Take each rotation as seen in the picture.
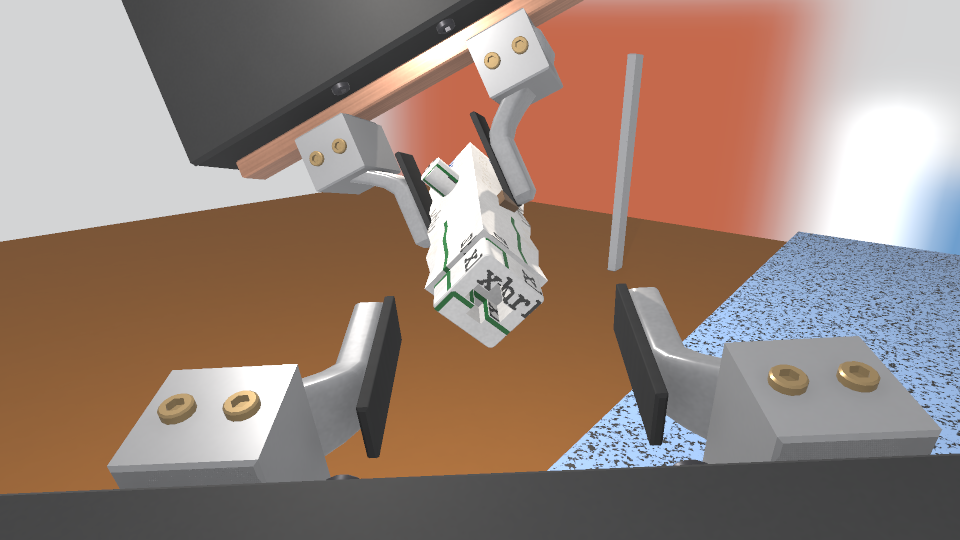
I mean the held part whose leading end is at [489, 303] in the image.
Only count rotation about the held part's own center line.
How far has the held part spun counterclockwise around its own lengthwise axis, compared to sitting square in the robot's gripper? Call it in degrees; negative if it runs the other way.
19
